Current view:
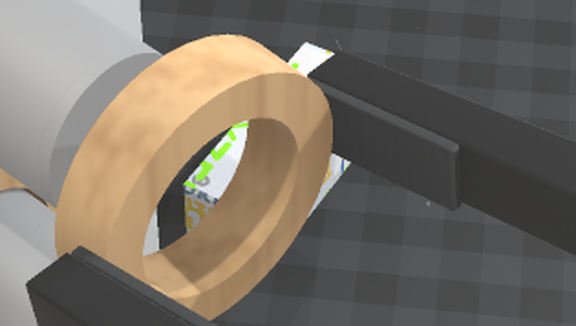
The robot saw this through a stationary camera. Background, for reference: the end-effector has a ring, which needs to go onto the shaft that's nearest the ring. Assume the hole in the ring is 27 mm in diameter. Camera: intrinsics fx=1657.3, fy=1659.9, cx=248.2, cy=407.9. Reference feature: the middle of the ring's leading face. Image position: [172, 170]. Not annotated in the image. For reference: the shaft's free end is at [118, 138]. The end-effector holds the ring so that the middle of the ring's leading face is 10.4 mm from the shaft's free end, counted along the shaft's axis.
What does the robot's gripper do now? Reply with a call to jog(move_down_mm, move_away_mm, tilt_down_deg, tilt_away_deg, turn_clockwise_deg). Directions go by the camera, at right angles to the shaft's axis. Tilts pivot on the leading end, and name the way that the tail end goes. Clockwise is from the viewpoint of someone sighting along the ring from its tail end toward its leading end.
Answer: jog(0.5, 0.8, -3, 2, 0)
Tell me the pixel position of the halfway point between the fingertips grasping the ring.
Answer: [198, 189]
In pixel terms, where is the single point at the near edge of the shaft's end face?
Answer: [72, 107]
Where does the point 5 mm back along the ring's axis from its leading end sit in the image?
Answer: [197, 190]
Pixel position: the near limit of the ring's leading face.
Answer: [96, 117]
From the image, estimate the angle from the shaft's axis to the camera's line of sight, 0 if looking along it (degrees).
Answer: 56
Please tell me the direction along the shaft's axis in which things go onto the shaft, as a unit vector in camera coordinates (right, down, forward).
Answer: [-0.73, -0.54, 0.42]
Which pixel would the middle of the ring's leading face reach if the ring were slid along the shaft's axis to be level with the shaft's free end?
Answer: [117, 133]
